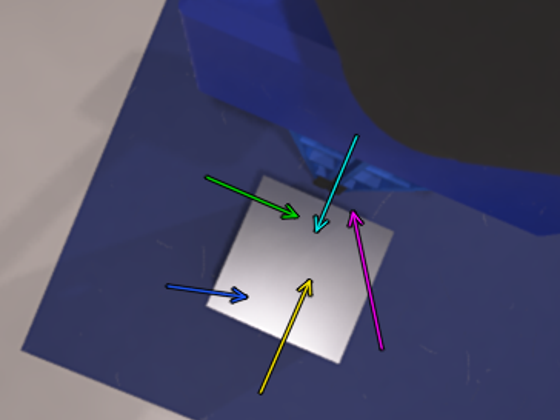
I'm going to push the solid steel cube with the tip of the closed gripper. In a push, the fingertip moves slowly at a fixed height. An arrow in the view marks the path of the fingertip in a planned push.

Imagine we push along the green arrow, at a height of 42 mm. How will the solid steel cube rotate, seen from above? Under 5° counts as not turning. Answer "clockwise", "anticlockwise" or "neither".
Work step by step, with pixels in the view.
The push goes from (206, 177) to (296, 216).
In the view, it goes mostly right.
The center of mass is at (294, 269).
The push's line passes above the center of mass.
Pushing right, above the center of mass, turns it clockwise.
Answer: clockwise
